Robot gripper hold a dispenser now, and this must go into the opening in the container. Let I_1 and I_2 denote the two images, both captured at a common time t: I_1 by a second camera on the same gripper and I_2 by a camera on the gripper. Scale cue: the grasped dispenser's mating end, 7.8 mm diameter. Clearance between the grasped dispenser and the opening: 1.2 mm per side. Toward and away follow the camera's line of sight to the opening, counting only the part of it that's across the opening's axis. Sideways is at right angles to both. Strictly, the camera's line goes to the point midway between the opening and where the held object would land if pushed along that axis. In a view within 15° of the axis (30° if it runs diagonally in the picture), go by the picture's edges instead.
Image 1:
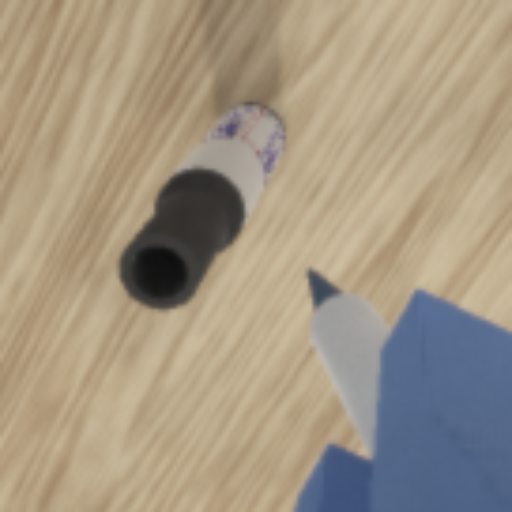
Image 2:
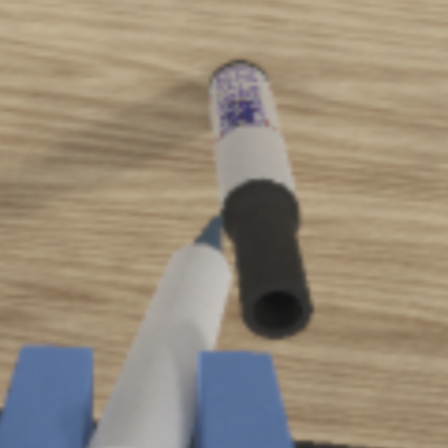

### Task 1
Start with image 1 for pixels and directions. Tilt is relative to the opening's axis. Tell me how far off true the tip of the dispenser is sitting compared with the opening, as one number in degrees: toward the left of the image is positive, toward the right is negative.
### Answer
14°
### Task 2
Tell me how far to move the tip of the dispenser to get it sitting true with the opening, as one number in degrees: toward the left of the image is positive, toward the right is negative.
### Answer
-14°
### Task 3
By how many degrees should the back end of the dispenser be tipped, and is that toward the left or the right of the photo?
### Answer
14°, toward the left.
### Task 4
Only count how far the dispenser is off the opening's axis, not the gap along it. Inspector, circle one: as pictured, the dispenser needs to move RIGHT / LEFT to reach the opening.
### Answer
Left
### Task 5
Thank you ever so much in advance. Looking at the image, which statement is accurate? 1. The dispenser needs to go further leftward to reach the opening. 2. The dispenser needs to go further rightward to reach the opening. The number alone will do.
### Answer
1
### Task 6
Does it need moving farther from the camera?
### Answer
Yes.
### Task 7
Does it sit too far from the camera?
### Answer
No.
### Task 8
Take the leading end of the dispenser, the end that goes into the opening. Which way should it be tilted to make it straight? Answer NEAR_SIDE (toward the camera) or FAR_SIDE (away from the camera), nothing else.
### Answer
NEAR_SIDE
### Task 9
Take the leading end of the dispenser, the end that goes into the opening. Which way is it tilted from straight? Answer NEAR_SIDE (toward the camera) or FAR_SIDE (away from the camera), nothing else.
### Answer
FAR_SIDE
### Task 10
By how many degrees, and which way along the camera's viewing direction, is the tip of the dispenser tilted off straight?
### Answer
11° away from the camera
